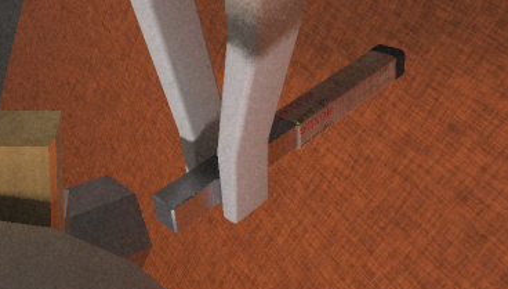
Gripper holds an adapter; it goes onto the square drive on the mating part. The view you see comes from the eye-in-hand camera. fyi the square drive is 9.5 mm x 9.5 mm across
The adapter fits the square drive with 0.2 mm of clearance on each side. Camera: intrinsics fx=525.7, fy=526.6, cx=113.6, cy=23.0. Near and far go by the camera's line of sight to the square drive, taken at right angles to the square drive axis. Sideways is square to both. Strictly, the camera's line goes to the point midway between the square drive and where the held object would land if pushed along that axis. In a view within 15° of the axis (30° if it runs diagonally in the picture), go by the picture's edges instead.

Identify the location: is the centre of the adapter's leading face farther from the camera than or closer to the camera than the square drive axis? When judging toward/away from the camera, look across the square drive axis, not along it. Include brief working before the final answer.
Leading end at (124, 222), square drive at (163, 214)
Gap along the axis ≈ 29.4 mm
Pushed straight on, it lands at (225, 156)
Its miss has a component of 82.3 px closer to the camera
Scale that way ≈ 1.83 px/mm
Offset = 82.3 / 1.83 = 45.0 mm
Answer: closer
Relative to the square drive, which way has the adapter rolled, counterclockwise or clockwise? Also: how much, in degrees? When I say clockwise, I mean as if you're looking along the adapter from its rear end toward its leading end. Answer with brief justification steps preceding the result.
Across its leading end, its midline runs from (104, 188) to (146, 260)
Matched to the square drive, that would run from (102, 201) to (149, 247)
So it's rolled about 24° clockwise
Answer: clockwise, 24°
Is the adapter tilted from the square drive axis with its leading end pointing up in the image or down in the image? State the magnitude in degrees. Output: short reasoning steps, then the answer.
Leading end at (124, 222)
10 mm back along its center line: (81, 240)
If it were straight, that would be at (83, 249)
The difference has a component of 9.3 px up in the image
At about 5.45 px/mm, that's 9.3 / 5.45 = 1.7 mm
Its rear end leans asin(1.7 / 10) = 10° that way, so its leading end points down in the image
Answer: down, 10°
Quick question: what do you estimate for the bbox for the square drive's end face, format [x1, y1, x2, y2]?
[152, 197, 174, 232]
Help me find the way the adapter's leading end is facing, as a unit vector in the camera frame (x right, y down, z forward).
[0.85, -0.14, 0.51]
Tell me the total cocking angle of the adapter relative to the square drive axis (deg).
11°
